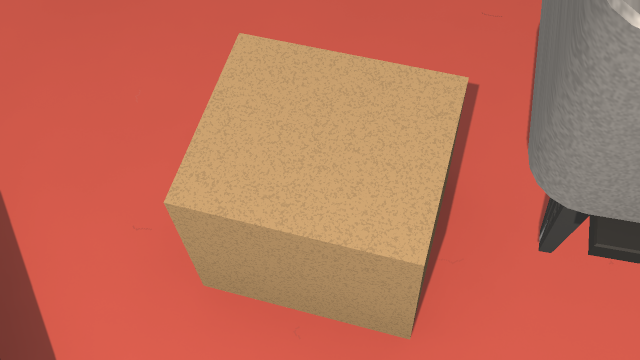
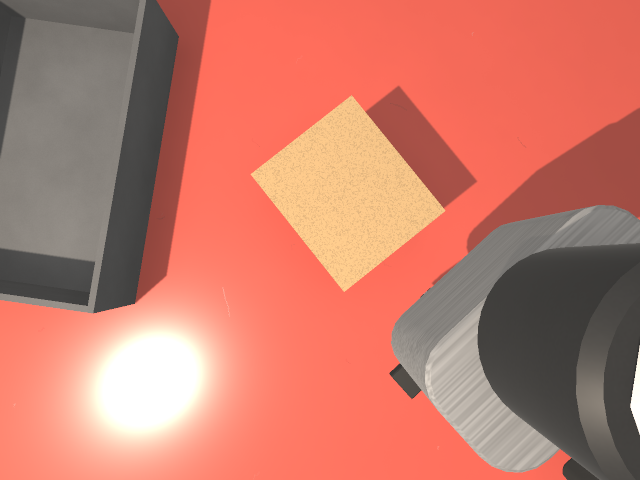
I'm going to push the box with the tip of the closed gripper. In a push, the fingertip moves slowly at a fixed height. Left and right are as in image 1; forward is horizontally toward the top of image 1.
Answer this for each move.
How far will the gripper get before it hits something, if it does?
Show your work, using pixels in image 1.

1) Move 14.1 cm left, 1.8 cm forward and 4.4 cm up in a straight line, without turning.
Path of the gripper's tip: (545, 241) to (157, 146)
Height above the table: 2.4 cm to 6.8 cm
After 4.0 cm, a finger hits the box at (452, 138).
Answer: About 4.0 cm
